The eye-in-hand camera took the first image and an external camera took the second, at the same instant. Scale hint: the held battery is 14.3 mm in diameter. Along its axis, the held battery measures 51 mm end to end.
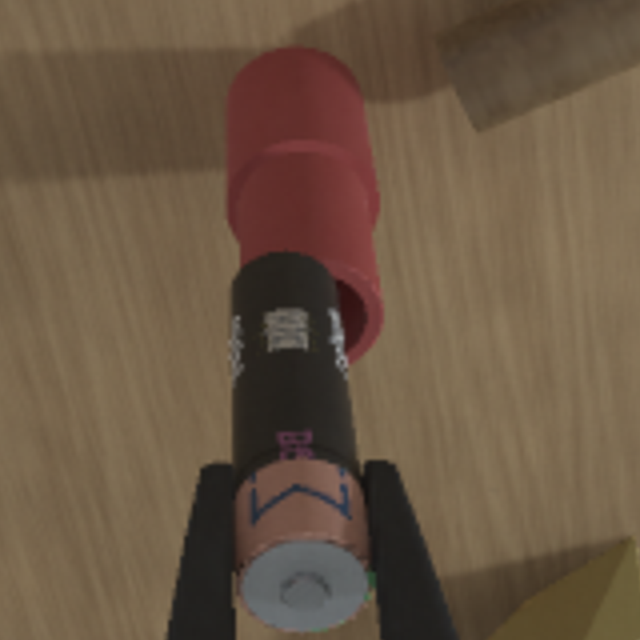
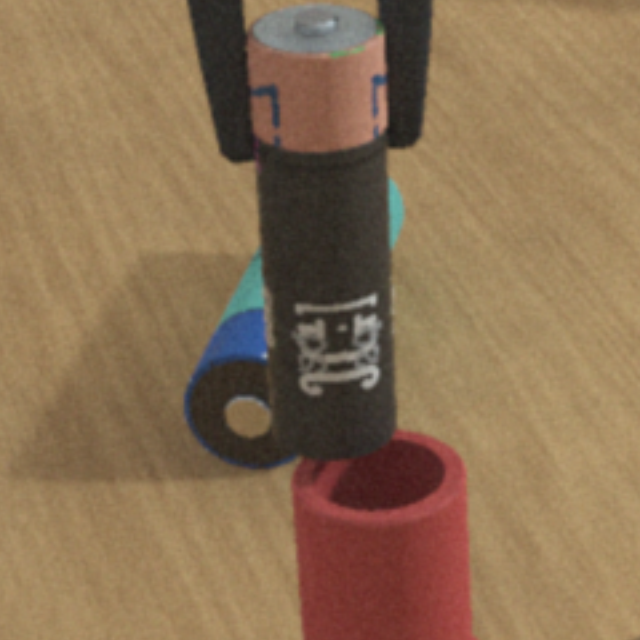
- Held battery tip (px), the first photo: (283, 293)
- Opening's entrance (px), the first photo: (312, 319)
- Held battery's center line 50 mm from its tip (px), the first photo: (305, 587)
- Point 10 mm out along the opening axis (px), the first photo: (316, 366)
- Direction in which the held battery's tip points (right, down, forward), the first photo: [-0.03, -0.47, 0.88]
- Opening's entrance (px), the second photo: (379, 473)
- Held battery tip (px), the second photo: (335, 429)
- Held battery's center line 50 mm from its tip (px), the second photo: (315, 27)
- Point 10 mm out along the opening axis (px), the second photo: (375, 398)
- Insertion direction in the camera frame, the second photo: [-0.02, 0.88, 0.47]
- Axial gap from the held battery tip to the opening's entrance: 3 mm
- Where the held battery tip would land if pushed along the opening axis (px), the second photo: (336, 448)
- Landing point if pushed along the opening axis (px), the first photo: (282, 281)
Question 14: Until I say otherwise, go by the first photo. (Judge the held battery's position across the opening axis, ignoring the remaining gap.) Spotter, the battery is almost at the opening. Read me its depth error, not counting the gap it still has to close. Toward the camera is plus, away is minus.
+7 mm
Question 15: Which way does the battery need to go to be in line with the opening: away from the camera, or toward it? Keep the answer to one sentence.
It needs to go away from the camera.
